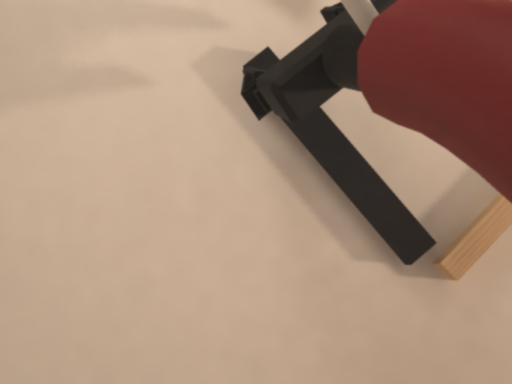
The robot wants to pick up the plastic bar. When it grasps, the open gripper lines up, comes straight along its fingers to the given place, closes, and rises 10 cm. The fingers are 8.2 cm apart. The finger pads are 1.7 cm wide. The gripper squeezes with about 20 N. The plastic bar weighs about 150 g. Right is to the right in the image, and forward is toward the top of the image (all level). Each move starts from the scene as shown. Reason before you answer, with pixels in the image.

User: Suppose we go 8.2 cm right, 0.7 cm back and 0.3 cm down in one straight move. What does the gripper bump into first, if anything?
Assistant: Path of the gripper's tip: (289, 47) to (380, 57)
Height above the table: 4.6 cm to 4.3 cm
Nothing is in the way.
Answer: Nothing

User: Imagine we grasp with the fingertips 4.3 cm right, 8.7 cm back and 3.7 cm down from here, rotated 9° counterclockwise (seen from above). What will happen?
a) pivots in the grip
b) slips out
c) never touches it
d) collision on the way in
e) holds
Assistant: Open fingertips: (304, 182) and (361, 119)
Their height above the table: 1.0 cm
Way in: clear.
The fingers overlap it by 1.9 cm from their tips.
Width at the pads: 3.4 cm
Once gripped, the pads press on it about 5° from head-on.
Weight: about 150 g
Center of mass: (336, 155)
The pads can hold that.
Answer: e
